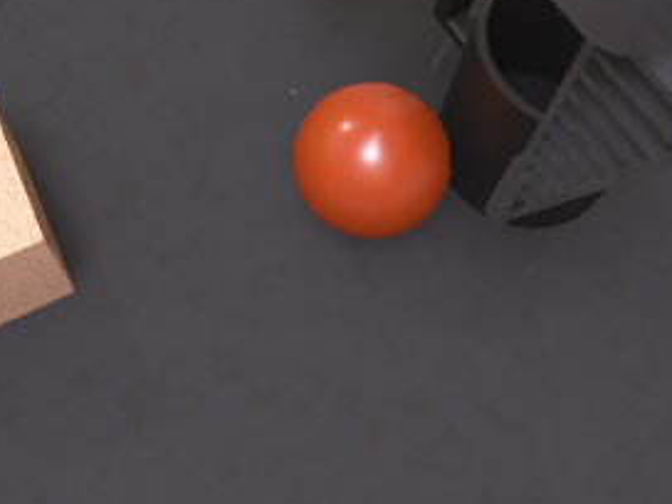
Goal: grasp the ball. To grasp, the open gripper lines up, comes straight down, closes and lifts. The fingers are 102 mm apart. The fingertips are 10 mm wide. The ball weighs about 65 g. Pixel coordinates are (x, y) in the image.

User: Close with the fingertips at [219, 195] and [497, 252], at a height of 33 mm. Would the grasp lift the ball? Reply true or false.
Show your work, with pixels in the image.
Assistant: Way in: clear.
The fingers overlap it by 15 mm from their tips.
They meet a corner or a slope.
That's too steep for friction to hold.
Answer: false
